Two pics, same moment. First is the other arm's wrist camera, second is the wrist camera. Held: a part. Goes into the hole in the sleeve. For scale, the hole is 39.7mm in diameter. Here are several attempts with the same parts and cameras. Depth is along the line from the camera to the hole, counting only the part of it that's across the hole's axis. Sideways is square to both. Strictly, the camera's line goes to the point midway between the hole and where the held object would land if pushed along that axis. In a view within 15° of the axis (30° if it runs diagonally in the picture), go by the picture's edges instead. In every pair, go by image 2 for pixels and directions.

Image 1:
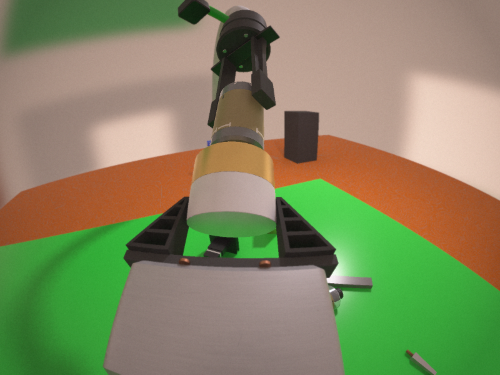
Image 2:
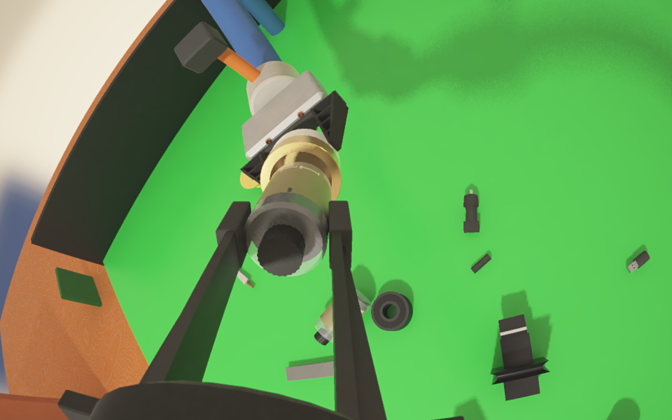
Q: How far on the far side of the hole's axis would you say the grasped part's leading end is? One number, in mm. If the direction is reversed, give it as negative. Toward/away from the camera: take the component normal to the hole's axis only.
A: 2
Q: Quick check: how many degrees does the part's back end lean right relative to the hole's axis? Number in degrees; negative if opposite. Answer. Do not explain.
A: -2
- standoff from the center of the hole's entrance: 11 mm

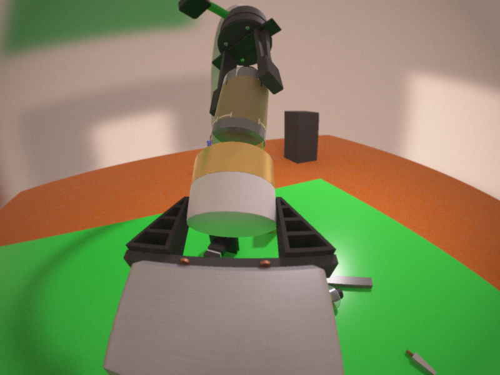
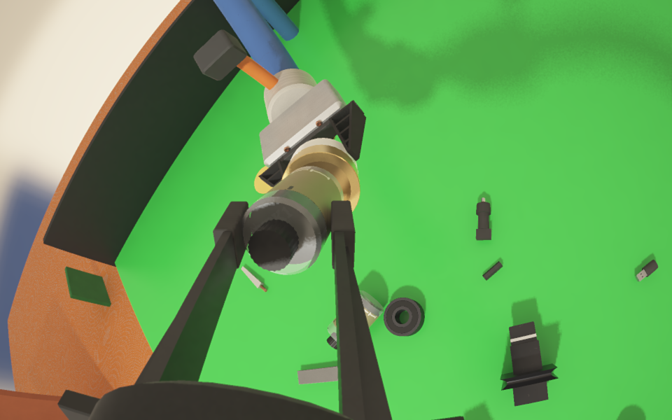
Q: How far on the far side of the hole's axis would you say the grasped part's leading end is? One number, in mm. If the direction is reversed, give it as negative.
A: -1
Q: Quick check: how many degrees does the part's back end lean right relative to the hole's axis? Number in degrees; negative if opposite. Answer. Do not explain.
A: -10
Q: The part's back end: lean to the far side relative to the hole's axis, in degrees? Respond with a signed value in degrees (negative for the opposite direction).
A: -2
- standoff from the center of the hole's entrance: 15 mm

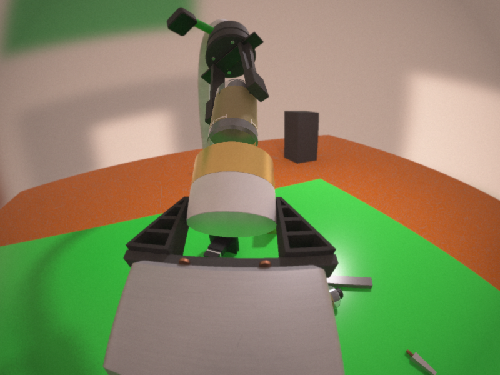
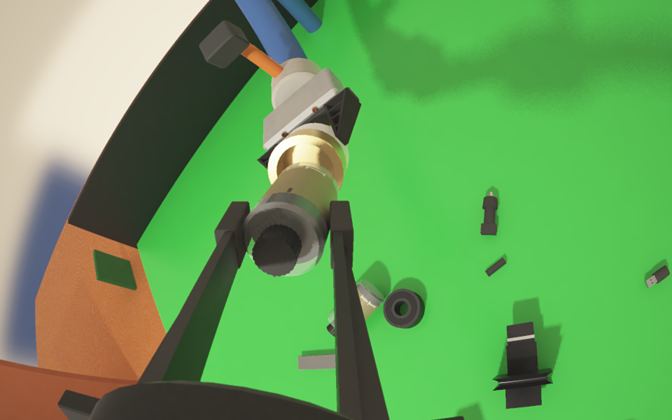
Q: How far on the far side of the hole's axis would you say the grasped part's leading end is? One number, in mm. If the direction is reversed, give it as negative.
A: 0
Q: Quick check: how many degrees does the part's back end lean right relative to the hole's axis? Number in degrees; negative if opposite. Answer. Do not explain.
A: 0
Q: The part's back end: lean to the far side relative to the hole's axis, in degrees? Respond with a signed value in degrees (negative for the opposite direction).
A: 0
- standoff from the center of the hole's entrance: 24 mm

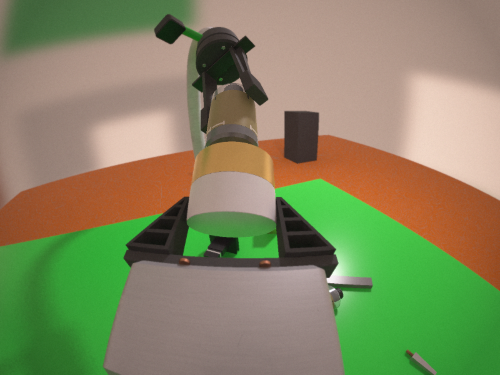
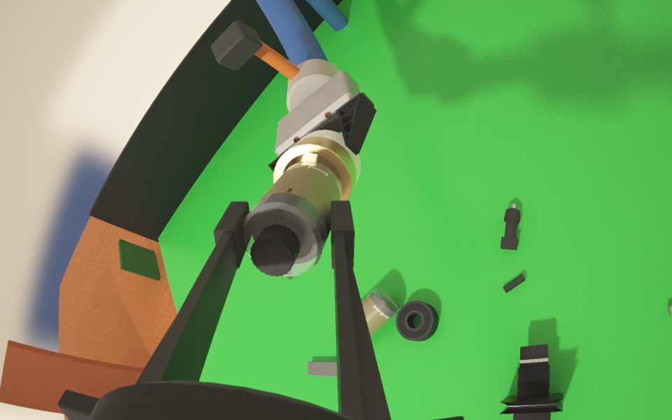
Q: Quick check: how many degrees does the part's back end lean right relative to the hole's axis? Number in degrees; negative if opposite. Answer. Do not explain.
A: 3
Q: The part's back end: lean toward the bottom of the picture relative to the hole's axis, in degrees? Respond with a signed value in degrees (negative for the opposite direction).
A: 0
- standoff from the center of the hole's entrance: 12 mm
